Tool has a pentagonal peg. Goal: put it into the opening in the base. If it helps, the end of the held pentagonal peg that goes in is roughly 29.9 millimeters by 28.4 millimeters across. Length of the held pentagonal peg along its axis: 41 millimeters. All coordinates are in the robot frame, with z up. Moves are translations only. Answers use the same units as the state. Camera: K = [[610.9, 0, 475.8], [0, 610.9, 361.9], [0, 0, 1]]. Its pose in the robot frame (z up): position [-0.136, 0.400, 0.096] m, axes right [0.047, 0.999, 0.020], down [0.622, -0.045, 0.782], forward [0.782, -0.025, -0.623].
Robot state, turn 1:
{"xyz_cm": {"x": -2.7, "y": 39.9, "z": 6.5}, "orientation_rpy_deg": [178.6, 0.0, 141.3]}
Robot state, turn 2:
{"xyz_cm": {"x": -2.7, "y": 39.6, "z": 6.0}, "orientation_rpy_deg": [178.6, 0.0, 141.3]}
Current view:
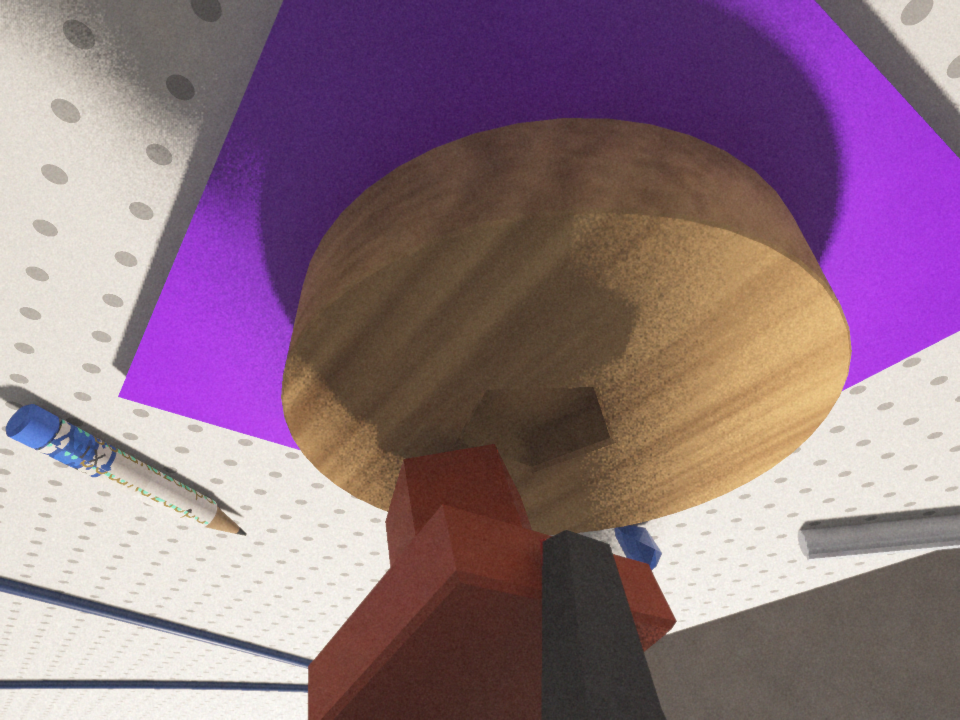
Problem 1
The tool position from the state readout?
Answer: {"x": -2.7, "y": 39.6, "z": 6.0}
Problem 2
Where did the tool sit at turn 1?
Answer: {"x": -2.7, "y": 39.9, "z": 6.5}
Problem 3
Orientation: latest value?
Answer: [178.6, 0.0, 141.3]
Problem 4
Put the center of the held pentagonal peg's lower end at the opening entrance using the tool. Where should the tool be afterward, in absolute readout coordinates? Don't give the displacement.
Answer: {"x": -3.9, "y": 41.4, "z": 5.3}
